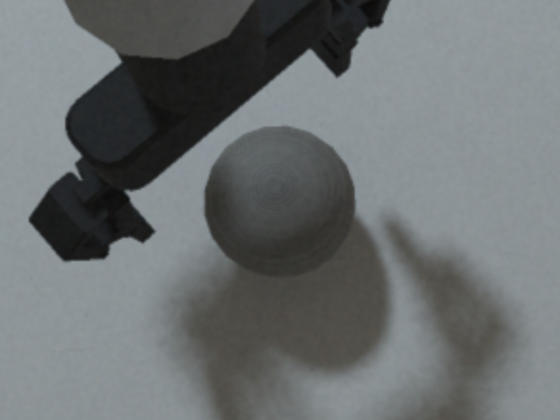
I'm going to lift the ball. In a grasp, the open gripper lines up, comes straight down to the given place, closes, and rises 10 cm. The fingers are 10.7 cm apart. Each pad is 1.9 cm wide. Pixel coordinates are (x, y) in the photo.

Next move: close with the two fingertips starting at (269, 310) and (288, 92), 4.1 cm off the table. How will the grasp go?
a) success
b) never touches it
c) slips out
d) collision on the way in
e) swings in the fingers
a
